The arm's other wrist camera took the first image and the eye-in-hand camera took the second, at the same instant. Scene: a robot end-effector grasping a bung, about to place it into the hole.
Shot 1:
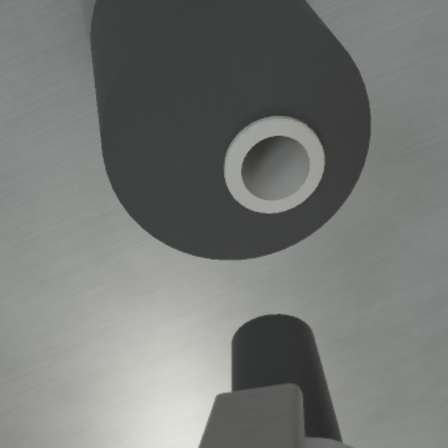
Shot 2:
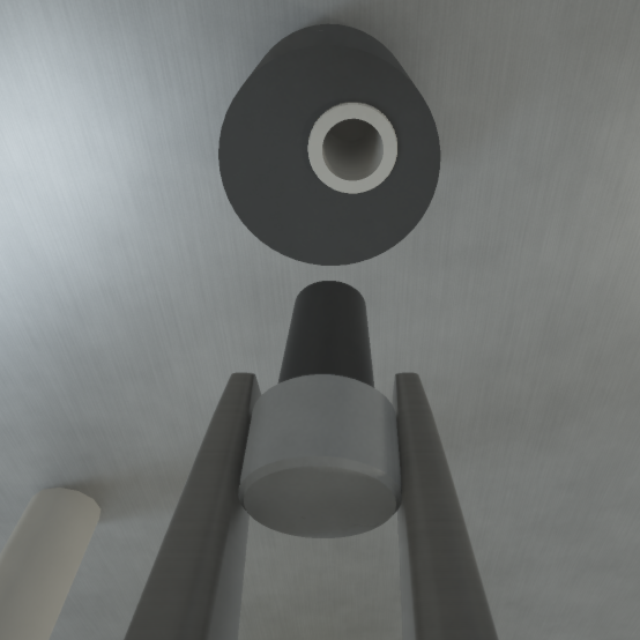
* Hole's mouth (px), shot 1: [276, 169]
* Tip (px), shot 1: [273, 343]
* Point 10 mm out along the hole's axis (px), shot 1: [285, 189]
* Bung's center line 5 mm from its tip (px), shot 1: [275, 363]
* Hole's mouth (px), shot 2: [352, 150]
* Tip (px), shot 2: [330, 308]
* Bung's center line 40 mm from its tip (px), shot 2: [322, 467]
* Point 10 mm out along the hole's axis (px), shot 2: [354, 160]
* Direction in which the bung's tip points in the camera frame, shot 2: [0.00, -0.68, 0.73]
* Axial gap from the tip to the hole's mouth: 66 mm
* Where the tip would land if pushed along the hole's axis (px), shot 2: [331, 198]
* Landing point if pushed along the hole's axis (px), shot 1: [213, 168]
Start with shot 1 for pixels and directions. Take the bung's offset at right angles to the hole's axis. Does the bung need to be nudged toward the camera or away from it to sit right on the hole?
Away from it
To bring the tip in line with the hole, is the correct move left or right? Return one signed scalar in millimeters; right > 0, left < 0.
+16
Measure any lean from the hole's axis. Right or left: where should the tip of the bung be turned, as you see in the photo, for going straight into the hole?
left
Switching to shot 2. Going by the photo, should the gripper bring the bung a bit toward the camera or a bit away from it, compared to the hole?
A bit toward the camera, 15 mm.
